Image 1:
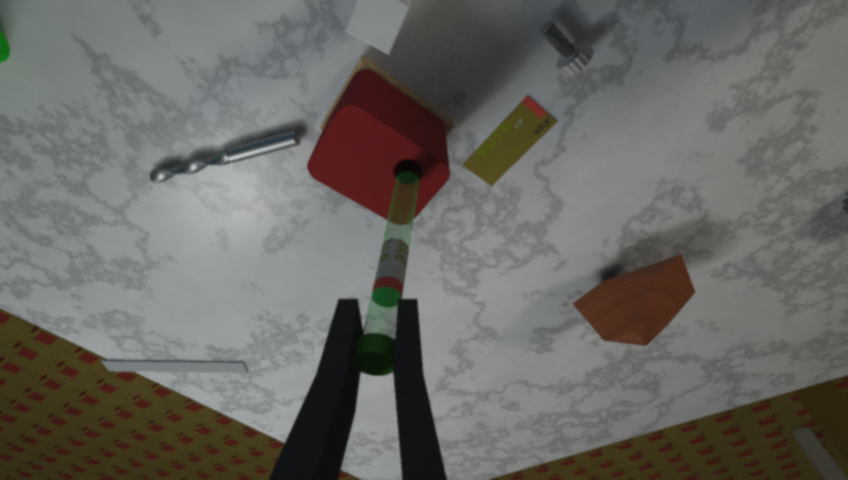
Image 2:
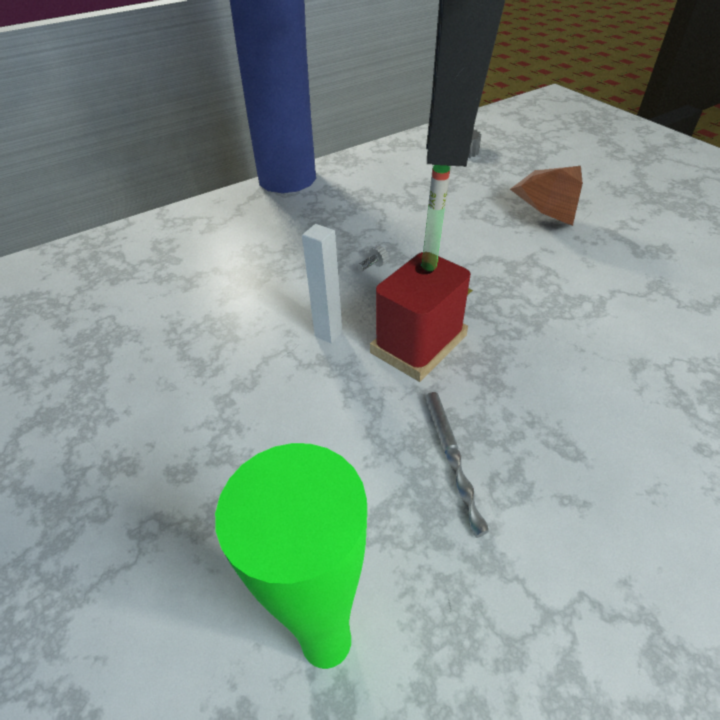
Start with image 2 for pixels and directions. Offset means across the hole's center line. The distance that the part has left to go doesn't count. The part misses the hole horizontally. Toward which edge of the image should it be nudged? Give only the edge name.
left

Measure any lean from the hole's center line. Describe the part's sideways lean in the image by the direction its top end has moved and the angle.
Right, 2°

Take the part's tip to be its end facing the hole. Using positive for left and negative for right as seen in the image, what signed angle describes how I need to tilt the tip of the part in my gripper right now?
-2°

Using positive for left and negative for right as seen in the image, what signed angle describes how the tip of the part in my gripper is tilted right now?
2°

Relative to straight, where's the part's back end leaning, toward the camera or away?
It's leaning toward the camera.

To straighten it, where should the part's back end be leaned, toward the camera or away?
It should be leaned away from the camera.
